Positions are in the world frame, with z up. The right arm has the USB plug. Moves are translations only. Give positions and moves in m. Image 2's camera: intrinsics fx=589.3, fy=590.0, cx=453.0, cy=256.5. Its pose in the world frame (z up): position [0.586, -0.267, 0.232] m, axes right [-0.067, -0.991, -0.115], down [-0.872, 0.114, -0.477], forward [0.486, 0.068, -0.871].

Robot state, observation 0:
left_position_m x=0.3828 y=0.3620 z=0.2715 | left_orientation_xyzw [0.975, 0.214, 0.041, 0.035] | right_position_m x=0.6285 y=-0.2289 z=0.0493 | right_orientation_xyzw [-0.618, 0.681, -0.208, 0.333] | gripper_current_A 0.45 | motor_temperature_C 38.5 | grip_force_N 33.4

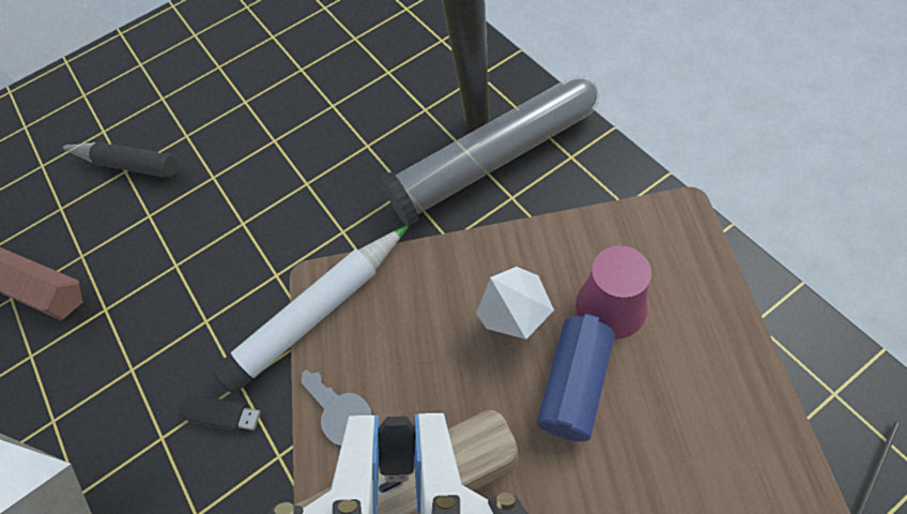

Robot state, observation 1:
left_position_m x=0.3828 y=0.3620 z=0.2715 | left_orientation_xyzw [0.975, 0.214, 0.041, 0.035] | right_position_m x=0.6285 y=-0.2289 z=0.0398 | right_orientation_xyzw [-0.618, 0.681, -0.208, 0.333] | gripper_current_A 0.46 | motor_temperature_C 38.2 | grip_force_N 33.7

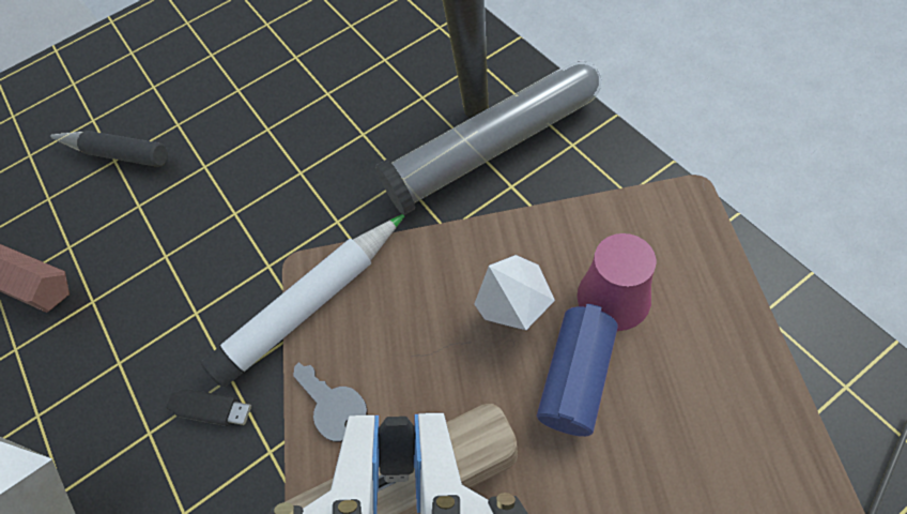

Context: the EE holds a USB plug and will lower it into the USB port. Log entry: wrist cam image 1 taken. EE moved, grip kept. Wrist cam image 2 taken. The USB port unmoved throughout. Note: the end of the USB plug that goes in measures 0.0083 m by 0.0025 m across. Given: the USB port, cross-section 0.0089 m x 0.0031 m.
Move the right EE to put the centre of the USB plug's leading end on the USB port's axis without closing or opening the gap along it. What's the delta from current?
x=-0.0001 y=0.0046 z=0.0000

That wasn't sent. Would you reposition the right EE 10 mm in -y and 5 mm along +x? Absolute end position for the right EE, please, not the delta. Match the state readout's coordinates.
x=0.6335 y=-0.2389 z=0.0398

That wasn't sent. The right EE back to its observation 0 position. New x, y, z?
x=0.6285 y=-0.2289 z=0.0493
